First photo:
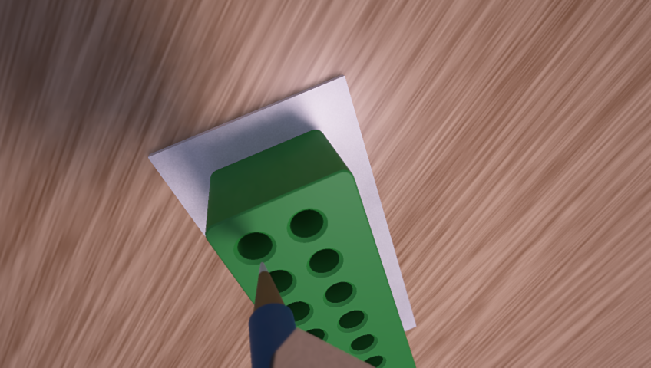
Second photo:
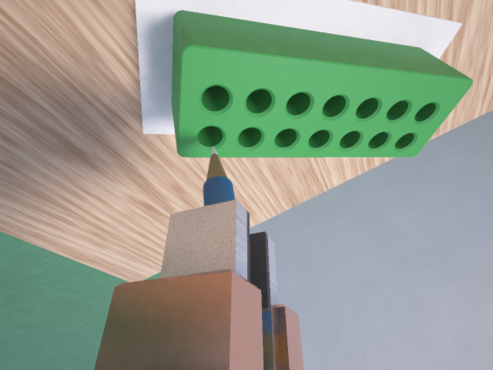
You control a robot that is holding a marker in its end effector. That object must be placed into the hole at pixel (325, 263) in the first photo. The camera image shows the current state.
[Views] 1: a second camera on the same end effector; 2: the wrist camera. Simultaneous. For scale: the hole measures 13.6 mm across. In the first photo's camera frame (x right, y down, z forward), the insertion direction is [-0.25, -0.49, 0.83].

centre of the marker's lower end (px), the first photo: (262, 263)
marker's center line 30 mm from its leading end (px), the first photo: (271, 324)
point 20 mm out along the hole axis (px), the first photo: (338, 298)
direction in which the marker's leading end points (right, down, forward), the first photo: [-0.26, -0.40, 0.88]
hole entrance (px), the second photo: (259, 103)
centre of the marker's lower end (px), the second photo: (213, 148)
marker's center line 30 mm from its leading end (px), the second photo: (218, 189)
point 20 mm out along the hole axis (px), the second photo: (271, 126)
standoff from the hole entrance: 0.011 m
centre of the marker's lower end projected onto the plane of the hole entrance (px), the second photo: (210, 135)
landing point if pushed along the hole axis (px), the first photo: (259, 245)
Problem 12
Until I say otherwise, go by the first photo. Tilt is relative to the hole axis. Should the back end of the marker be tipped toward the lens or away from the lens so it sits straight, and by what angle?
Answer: Away from the lens, 6.1°
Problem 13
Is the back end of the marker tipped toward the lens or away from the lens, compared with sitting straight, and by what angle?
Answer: Toward the lens, 6.1°
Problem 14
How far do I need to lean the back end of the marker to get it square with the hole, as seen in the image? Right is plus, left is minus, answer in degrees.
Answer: -1.7°
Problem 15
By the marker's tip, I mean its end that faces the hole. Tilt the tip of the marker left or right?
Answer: Right
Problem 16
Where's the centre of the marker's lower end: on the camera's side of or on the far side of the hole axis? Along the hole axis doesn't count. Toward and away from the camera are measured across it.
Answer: camera's side
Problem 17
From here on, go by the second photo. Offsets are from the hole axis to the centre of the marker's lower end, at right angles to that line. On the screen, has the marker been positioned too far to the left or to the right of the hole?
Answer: It has been positioned too far to the left.
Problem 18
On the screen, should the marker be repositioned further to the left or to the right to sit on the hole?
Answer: It should be repositioned further to the right.
